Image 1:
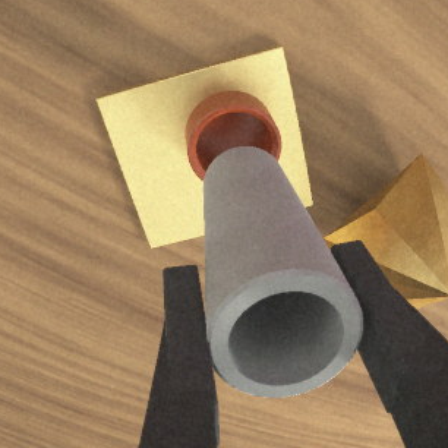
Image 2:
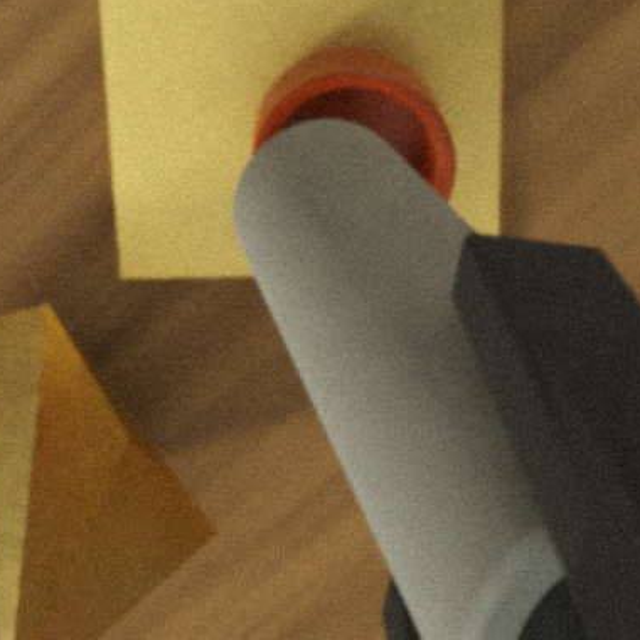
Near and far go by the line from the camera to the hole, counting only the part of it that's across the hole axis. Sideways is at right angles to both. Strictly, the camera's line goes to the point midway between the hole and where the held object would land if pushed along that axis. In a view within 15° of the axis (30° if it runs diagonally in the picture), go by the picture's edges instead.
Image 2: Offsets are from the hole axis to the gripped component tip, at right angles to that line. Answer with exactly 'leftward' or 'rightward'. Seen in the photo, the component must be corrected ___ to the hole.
rightward

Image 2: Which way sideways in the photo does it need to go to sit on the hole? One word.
right

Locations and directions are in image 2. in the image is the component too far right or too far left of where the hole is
too far left

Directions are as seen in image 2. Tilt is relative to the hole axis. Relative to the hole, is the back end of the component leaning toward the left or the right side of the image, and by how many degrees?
Toward the right side, 13 degrees

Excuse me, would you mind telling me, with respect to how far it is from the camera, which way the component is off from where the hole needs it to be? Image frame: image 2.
Too near the camera

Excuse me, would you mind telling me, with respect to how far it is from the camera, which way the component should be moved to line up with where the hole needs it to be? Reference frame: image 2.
Farther from the camera

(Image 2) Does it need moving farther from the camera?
Yes.
